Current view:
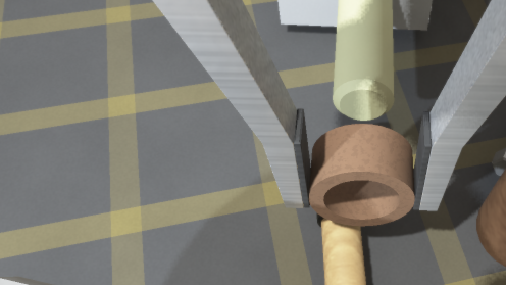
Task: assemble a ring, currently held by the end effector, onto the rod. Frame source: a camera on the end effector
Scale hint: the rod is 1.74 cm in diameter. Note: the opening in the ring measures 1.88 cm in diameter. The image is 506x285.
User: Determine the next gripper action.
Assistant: Move the ring 3.0 mm away from the camera. Then guide it straight on.
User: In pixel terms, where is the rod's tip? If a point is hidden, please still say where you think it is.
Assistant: (363, 105)
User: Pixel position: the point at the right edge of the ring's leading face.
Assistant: (412, 155)
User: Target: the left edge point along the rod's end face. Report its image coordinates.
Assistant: (339, 105)
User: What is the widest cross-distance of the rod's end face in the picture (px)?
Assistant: 47 px
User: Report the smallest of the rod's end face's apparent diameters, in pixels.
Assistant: 31 px
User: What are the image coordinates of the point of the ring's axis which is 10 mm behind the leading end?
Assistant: (362, 187)
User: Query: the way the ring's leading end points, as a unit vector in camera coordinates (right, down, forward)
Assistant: [0.00, -0.84, 0.54]
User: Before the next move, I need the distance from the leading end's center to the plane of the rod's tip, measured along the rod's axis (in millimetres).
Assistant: 18.8 mm
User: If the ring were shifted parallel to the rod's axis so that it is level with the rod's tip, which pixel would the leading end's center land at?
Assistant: (363, 98)
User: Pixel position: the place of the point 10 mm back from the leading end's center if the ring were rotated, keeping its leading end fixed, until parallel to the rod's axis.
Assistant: (361, 187)
